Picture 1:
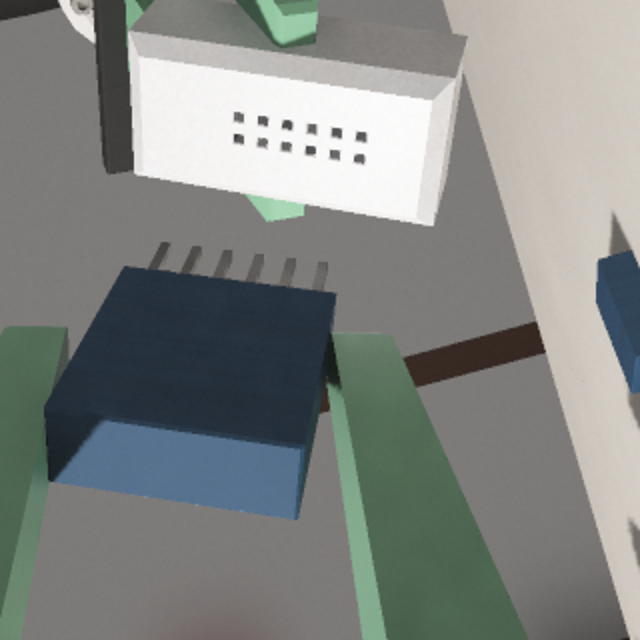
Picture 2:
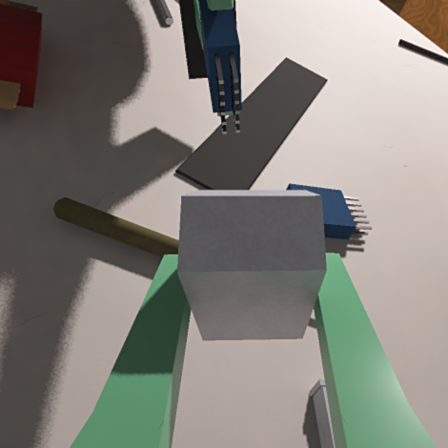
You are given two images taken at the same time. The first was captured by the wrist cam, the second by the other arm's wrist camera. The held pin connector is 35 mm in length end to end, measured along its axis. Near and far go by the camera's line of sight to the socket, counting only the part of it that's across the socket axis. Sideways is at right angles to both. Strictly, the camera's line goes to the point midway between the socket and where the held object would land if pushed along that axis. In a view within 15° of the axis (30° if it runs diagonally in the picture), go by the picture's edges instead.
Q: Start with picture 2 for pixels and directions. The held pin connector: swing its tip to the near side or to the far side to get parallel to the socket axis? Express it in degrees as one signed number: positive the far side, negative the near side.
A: 6

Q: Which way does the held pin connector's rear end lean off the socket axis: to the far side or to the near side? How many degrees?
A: far side, 6 deg

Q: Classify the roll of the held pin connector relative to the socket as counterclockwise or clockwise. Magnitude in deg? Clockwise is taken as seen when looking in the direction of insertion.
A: 0 deg

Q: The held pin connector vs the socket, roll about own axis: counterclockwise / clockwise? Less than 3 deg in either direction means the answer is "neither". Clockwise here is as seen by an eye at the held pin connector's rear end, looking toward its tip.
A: neither

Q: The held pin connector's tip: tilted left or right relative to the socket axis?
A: right

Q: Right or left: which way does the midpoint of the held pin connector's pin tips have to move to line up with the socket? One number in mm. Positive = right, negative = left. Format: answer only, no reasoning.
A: 5

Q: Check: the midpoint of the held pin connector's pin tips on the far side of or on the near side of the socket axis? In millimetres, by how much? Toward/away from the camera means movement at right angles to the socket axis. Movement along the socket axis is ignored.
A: far side, 3 mm

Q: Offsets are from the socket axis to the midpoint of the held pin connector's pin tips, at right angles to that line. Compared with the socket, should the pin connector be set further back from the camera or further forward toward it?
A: Further forward

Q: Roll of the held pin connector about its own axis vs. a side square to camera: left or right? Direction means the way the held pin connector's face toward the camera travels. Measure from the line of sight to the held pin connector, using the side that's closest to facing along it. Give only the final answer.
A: right
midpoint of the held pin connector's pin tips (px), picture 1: [243, 270]
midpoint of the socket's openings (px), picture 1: [298, 138]
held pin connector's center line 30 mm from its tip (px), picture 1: [183, 431]
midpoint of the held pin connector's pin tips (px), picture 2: [230, 108]
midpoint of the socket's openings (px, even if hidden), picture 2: [250, 243]
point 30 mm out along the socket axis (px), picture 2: [249, 128]
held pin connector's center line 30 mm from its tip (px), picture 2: [216, 27]
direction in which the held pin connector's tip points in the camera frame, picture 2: [0.18, 0.86, -0.48]
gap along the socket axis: 38 mm
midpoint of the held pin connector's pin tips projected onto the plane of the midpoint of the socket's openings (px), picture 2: [228, 249]
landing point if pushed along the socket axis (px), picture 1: [320, 111]

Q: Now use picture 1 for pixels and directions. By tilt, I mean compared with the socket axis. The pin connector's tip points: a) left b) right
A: a

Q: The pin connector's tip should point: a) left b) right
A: b
